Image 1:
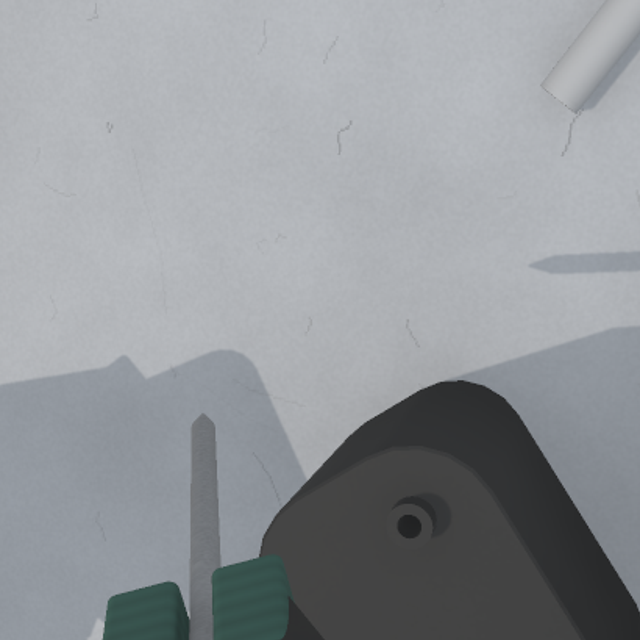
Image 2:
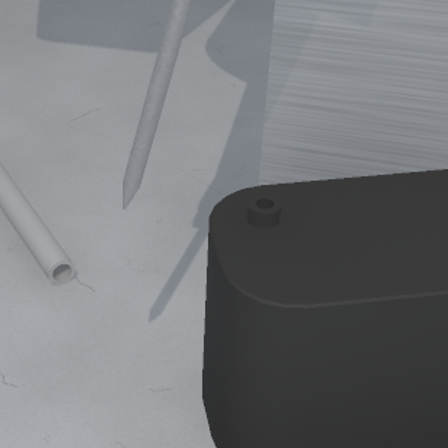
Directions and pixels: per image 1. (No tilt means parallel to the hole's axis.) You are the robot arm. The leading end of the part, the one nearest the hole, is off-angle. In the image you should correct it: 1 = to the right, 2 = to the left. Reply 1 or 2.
1

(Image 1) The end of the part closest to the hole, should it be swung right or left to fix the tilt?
It should be swung right.

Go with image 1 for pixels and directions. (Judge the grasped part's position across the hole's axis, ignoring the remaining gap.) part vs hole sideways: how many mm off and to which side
23.5 mm, left

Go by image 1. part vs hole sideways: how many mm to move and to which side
23.5 mm, right

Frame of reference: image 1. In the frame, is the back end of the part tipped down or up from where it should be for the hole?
down

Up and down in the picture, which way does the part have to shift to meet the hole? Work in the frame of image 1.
Down

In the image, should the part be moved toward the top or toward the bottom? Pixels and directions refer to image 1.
Bottom

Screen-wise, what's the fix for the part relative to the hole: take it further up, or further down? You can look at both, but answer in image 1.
Take it further down on the screen.
